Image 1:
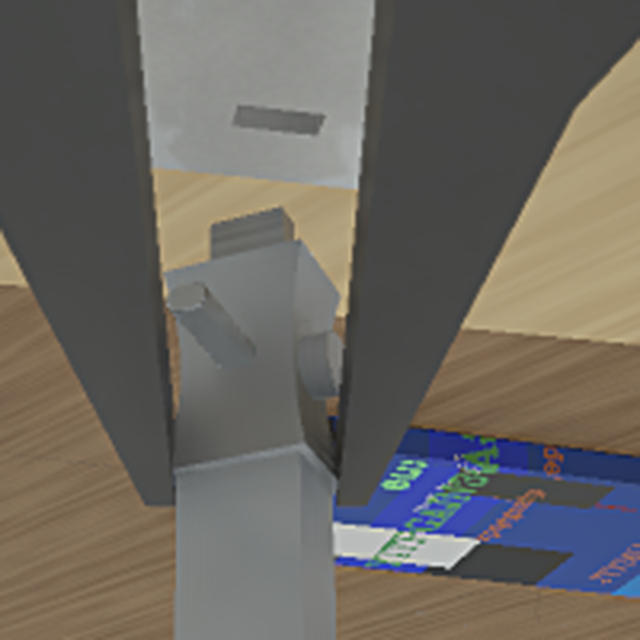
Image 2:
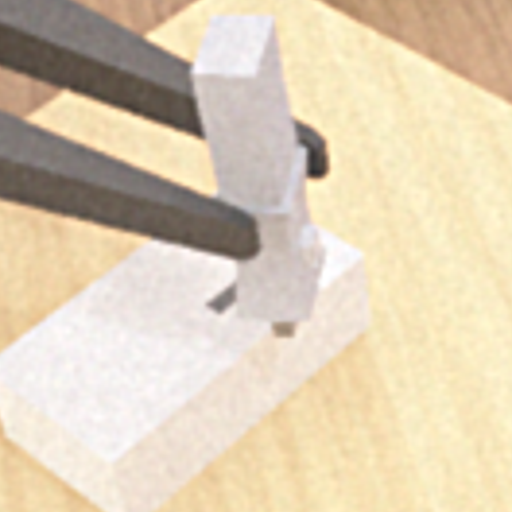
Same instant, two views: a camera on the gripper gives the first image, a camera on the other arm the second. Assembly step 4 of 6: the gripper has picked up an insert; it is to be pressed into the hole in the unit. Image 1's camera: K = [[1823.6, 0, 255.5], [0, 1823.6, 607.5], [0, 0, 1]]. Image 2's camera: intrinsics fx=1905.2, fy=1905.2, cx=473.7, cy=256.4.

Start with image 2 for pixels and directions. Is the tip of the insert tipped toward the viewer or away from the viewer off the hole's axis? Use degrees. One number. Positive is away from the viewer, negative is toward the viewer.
-2

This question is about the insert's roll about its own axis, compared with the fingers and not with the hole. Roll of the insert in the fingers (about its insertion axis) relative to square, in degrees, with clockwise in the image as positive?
-23°

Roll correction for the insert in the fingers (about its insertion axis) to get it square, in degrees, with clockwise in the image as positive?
23°

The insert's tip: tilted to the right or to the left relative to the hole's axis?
right

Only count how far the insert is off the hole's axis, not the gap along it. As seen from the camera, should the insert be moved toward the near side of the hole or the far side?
far

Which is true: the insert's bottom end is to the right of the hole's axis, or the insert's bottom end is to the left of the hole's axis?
right

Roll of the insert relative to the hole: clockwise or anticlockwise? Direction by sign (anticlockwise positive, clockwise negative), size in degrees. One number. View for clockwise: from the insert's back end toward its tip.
34

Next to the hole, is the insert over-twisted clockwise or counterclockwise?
counterclockwise

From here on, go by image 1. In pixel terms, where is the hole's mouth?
[278, 120]

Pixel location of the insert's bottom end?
[252, 222]

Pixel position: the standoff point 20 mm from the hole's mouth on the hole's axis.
[279, 338]

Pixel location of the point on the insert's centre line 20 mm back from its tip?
[254, 426]

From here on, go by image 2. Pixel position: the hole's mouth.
[232, 294]

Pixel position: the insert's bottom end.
[289, 319]

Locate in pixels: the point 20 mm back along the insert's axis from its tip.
[266, 207]

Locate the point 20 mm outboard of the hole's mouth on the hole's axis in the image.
[211, 187]

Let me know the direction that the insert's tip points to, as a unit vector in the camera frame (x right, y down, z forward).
[0.07, 0.71, 0.70]

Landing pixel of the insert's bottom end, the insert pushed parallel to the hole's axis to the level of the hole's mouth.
[291, 333]

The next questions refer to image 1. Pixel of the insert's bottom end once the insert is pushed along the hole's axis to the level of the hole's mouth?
[252, 194]
